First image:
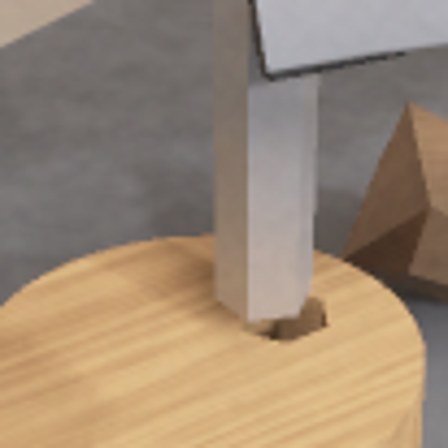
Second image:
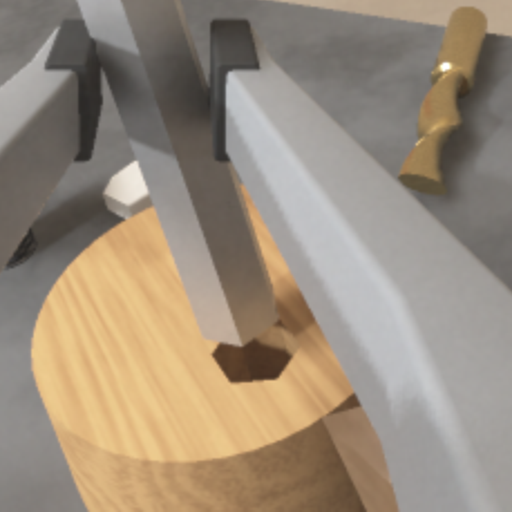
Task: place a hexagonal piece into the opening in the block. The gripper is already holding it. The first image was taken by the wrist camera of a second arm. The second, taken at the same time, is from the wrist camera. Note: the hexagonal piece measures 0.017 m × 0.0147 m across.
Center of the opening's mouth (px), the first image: [282, 315]

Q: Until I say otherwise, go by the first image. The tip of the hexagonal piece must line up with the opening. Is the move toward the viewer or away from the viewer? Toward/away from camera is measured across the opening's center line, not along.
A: Away

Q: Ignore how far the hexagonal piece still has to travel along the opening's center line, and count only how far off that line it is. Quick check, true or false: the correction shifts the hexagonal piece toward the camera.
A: False
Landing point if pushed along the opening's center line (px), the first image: [264, 322]
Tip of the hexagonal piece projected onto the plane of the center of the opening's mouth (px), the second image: [245, 337]

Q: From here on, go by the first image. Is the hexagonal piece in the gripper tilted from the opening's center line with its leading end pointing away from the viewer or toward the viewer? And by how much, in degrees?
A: Away, 2°
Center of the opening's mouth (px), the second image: [255, 349]
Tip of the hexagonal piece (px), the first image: [264, 293]
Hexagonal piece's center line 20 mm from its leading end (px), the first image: [265, 197]
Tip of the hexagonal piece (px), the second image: [238, 313]
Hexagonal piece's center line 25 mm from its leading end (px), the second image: [203, 209]
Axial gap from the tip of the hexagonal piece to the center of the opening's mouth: 6.2 mm

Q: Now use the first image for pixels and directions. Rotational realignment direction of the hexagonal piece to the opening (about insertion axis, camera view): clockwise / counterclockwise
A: counterclockwise
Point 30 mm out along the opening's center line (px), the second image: [220, 222]
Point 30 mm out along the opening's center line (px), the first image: [280, 167]
